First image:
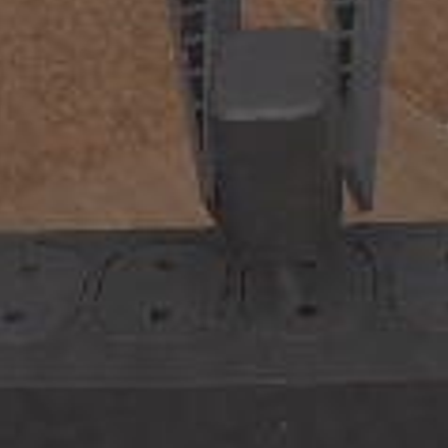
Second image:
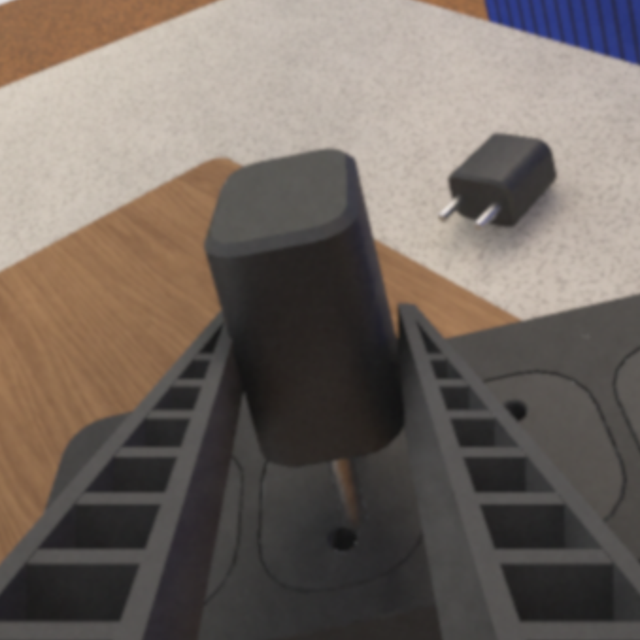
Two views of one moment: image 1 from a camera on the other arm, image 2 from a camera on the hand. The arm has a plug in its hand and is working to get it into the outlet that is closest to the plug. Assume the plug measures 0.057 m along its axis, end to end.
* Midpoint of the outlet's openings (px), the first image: (307, 284)
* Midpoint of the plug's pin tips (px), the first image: (294, 278)
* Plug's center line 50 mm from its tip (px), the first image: (272, 93)
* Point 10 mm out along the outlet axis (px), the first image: (305, 248)
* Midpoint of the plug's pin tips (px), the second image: (355, 480)
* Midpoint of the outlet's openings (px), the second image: (341, 491)
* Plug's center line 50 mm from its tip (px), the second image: (291, 228)
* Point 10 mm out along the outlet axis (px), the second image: (326, 448)
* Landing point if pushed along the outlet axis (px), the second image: (357, 487)
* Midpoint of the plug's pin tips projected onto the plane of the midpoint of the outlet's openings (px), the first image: (294, 284)

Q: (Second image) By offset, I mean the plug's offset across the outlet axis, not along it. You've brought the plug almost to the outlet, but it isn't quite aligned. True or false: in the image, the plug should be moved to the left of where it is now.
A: True

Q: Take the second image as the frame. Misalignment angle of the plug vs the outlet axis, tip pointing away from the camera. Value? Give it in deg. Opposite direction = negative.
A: -5

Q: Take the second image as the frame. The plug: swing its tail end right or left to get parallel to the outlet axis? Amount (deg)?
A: Left, 3°

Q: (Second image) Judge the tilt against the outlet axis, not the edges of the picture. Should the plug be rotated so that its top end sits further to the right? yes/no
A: no
